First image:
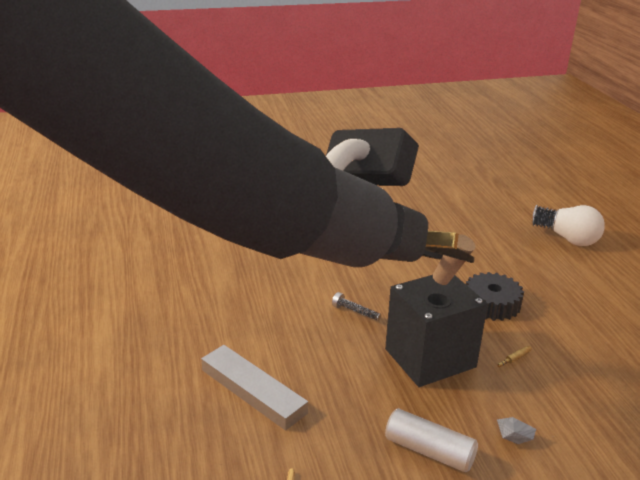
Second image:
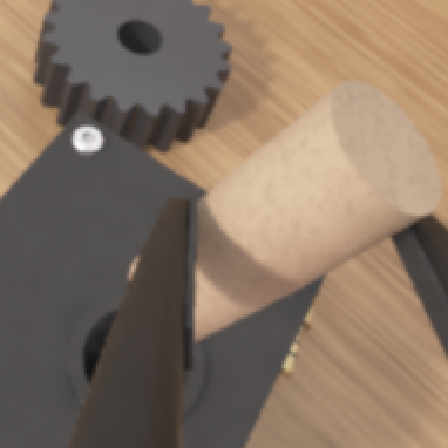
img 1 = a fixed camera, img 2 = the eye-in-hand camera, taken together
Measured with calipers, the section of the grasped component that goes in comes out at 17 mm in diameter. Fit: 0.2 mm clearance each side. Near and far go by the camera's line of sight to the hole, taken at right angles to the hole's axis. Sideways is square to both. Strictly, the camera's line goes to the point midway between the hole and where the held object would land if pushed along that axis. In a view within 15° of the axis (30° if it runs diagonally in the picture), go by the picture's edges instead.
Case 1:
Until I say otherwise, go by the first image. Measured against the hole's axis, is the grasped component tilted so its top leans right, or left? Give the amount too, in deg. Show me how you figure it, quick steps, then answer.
Bottom at (440, 278)
30 mm back along its center line: (457, 253)
If it were straight, that would be at (444, 247)
The difference has a component of 13.4 px right
At about 1.27 px/mm, that's 13.4 / 1.27 = 10.6 mm
Its top leans asin(10.6 / 30) = 21° that way, so its bottom points left
Answer: right, 21 degrees
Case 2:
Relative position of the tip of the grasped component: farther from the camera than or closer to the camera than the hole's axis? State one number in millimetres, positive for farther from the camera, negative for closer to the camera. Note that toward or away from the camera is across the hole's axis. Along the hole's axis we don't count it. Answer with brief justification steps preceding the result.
The first image: bottom at (440, 278), hole at (437, 299)
The second image: bottom at (170, 295), hole at (137, 359)
Let g be the gap along the axis, d the offset away from the first image's camera, and s the offset to the right in the first image
s ≈ 0.0 mm
In the first image it looks 17.5 mm out along the axis: 0.82 g + 0.58 d = 17.5
In the second image it looks 0.0 mm across the axis (right is positive): -0.74 d + 0.67 s = 0.0
Solving: g = 21.3 mm, d = 0.0 mm
Answer: 0.0
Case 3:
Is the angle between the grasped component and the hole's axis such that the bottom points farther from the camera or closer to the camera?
farther
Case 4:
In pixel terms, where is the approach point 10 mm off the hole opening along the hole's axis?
(439, 289)
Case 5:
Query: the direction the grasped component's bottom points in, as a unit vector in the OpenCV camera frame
[-0.33, 0.69, 0.64]
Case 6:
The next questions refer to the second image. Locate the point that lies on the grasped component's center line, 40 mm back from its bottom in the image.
(368, 158)
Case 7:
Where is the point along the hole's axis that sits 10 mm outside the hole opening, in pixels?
(151, 331)
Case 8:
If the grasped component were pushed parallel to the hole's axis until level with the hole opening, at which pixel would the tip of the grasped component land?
(136, 358)
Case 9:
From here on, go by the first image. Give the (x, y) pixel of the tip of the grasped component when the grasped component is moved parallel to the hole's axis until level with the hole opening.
(437, 299)
